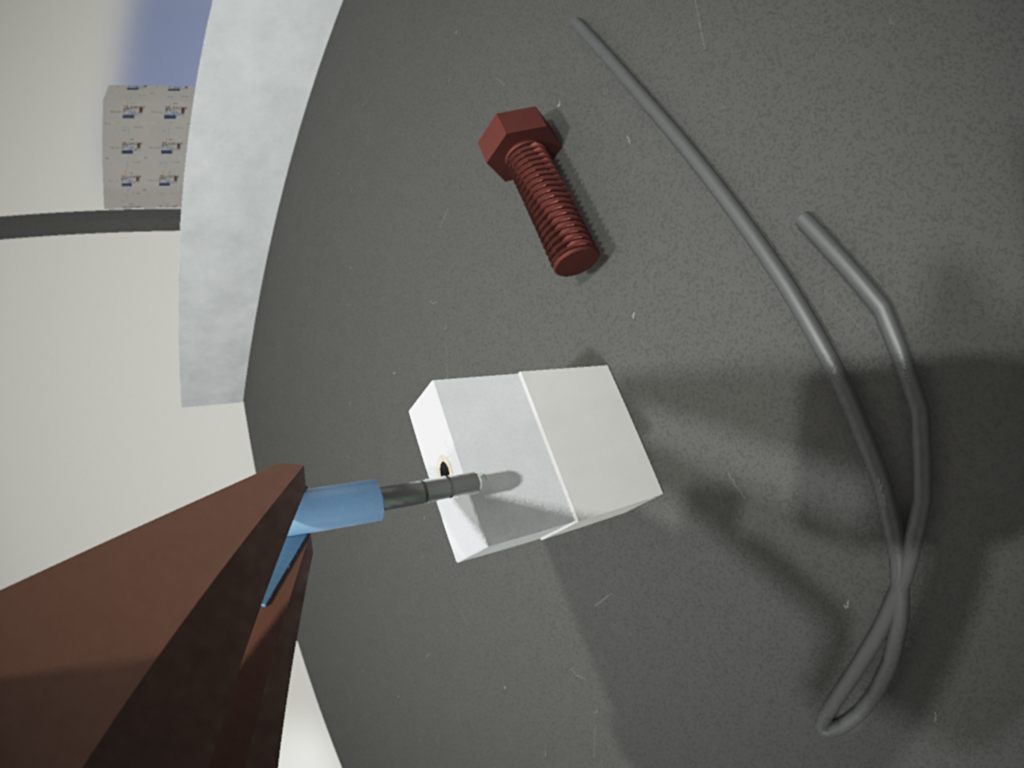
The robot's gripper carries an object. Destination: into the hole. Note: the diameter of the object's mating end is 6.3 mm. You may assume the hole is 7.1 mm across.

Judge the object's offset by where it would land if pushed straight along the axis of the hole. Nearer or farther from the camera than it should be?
nearer
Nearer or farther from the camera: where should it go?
farther
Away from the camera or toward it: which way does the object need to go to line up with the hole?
away
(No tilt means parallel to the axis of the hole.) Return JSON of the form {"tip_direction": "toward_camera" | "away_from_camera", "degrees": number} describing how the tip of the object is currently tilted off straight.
{"tip_direction": "toward_camera", "degrees": 5}
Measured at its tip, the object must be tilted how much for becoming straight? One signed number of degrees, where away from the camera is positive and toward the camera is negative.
+5°
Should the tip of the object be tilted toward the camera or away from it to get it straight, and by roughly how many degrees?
Away from the camera, 5°
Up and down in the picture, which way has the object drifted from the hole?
Down
